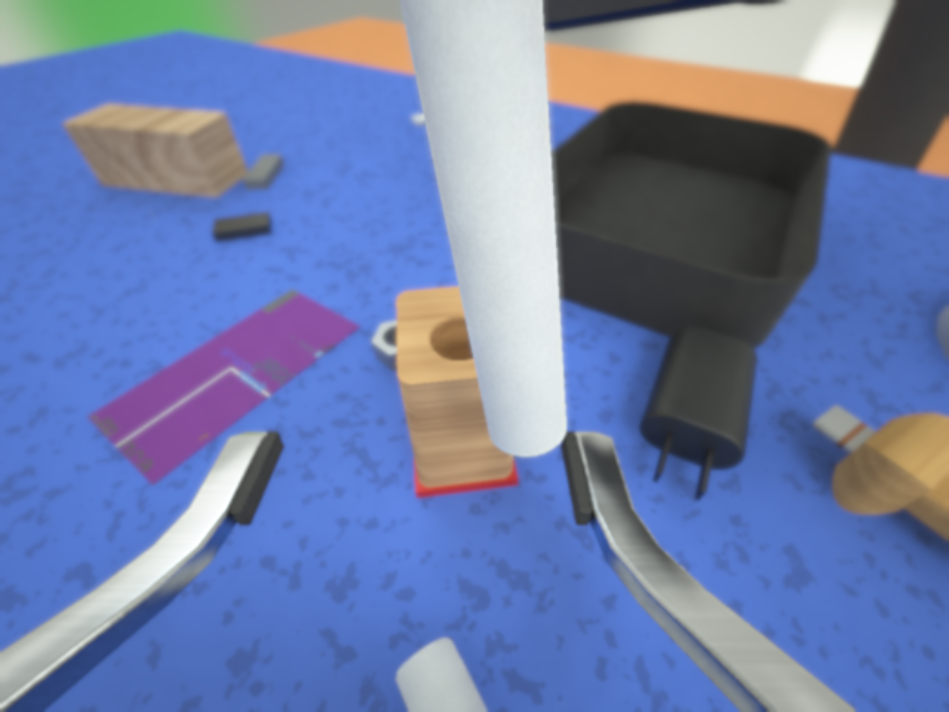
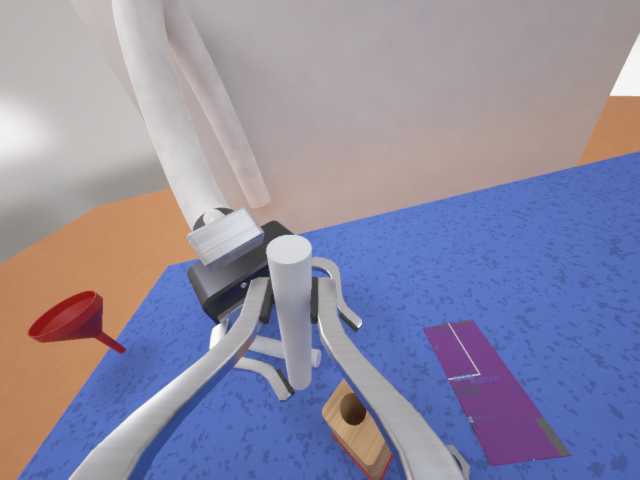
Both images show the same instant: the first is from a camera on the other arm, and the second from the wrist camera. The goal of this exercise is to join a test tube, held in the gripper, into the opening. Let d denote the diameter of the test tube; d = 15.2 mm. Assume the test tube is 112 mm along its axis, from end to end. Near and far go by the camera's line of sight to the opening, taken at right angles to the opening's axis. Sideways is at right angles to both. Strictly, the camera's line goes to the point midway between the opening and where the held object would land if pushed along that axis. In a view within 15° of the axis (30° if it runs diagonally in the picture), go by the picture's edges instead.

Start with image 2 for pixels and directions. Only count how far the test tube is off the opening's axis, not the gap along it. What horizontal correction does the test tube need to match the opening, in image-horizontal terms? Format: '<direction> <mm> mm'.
right 20 mm

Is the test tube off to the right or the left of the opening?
It's off to the left.

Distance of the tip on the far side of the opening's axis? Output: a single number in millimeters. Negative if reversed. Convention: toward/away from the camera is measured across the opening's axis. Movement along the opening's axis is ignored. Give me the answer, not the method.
30

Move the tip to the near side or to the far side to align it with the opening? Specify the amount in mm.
near side, 30 mm

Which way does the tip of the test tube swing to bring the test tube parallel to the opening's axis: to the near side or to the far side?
near side

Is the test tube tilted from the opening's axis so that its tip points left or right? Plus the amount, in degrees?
left, 11 deg

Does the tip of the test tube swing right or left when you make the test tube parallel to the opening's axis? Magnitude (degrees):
right, 11 deg
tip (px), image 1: [527, 429]
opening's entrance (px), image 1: [460, 337]
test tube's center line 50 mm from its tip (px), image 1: [492, 161]
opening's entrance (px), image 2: [352, 408]
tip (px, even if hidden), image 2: [300, 377]
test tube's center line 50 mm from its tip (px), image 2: [296, 339]
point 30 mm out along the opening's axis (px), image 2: [345, 388]
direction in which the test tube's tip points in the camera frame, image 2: [-0.02, 0.78, 0.62]
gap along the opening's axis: 7 mm
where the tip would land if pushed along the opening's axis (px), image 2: [302, 381]
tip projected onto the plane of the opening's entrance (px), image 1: [524, 448]

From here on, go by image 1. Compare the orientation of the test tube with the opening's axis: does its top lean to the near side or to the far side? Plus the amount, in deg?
far side, 10 deg

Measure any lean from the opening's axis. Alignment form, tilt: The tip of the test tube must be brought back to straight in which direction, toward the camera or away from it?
The tip must be brought back 10° away from the camera.
